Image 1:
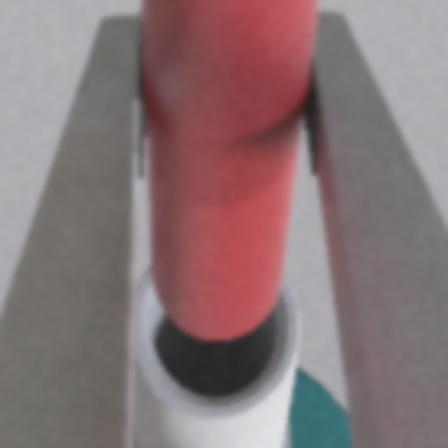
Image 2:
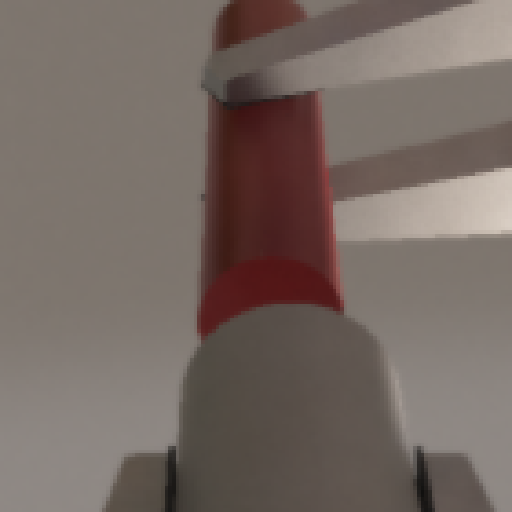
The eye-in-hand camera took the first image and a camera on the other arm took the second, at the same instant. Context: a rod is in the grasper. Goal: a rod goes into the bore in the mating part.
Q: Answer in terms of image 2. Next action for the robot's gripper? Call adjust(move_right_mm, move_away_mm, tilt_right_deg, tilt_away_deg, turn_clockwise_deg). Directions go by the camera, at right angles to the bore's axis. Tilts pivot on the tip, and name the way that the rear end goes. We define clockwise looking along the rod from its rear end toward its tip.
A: adjust(1.8, 0.1, 0, 0, 0)
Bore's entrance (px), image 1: (214, 322)
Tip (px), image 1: (216, 266)
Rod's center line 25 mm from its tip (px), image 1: (220, 188)
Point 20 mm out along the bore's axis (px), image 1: (217, 268)
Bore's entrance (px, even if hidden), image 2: (289, 397)
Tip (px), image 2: (271, 322)
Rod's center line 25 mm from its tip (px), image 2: (268, 223)
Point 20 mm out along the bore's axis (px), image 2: (284, 303)
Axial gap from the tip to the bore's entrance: 16 mm
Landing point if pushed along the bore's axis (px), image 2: (274, 398)
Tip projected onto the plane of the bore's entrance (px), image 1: (214, 309)
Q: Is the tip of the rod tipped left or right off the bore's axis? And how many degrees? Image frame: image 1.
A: 0°
